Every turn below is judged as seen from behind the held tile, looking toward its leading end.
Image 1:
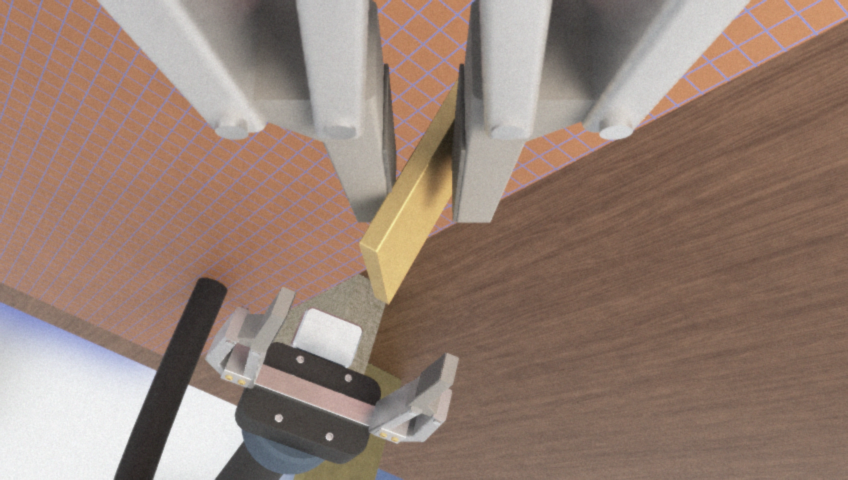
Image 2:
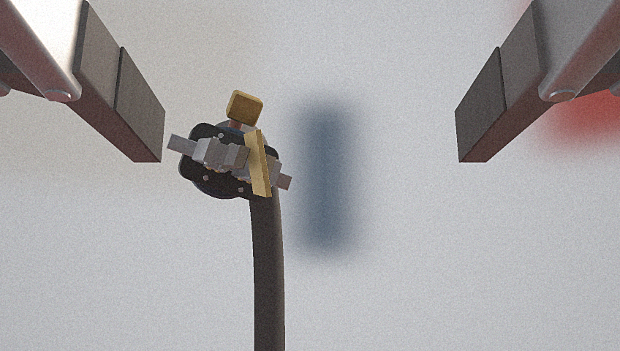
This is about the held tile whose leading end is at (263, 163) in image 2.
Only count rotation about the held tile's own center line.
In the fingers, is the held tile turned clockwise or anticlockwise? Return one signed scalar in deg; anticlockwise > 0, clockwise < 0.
-29
